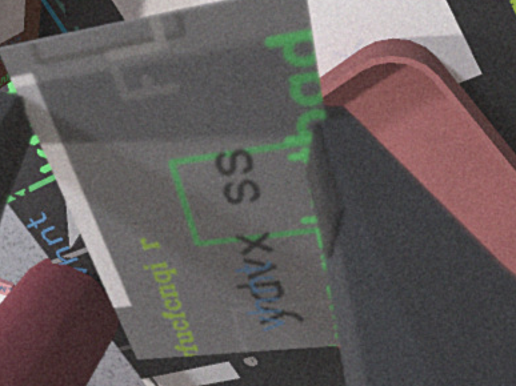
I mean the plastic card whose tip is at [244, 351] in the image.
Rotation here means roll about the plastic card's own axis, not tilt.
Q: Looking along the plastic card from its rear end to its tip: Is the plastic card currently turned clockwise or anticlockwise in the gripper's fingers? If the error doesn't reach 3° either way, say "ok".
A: clockwise
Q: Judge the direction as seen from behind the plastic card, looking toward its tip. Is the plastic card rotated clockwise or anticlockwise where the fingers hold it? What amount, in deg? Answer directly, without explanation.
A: clockwise, 6°
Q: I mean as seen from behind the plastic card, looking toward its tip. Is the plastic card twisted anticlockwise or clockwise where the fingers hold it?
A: clockwise
